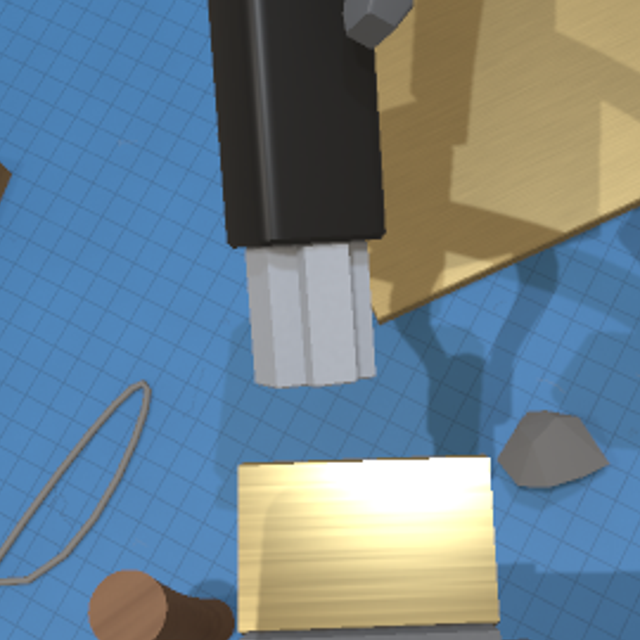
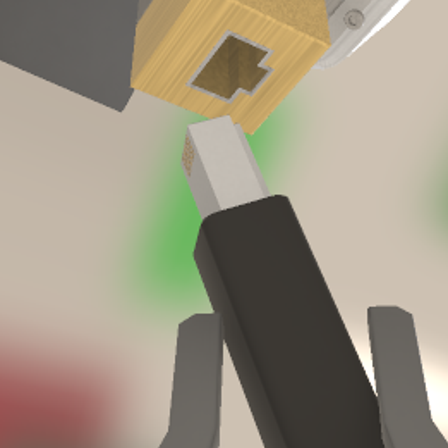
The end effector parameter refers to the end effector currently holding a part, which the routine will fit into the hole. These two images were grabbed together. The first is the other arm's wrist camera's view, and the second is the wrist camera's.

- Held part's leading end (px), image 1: (315, 381)
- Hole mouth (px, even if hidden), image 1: (364, 484)
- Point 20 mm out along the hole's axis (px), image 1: (358, 307)
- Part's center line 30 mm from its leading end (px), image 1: (295, 101)
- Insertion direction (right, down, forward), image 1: [0.04, 0.96, -0.29]
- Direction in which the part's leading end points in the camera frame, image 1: [0.06, 0.99, 0.14]
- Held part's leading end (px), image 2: (203, 138)
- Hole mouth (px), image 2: (229, 68)
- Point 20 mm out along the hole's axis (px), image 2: (230, 162)
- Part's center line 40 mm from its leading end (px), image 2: (305, 388)
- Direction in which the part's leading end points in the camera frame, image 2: [-0.38, -0.82, 0.43]
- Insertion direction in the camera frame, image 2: [-0.05, -0.72, 0.69]
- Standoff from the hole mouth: 12.1 mm
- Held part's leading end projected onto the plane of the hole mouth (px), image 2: (204, 83)
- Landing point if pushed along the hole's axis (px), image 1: (317, 489)
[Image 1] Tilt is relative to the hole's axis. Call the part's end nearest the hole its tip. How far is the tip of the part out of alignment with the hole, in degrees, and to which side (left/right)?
2 degrees, right
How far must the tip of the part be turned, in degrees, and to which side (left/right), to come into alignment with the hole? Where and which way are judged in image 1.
2 degrees, left
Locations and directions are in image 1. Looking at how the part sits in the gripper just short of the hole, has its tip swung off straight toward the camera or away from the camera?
Its tip has swung 24° away from the camera.
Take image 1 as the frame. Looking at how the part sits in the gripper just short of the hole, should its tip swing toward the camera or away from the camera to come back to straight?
Its tip should swing 24° toward the camera.
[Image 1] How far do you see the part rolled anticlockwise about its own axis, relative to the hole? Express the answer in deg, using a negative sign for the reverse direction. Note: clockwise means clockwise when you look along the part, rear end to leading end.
25
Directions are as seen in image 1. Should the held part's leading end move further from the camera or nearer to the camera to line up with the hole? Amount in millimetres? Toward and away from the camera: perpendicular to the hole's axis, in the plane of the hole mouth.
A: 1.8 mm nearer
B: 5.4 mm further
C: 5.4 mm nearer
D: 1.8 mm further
A
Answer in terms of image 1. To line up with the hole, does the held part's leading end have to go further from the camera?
No
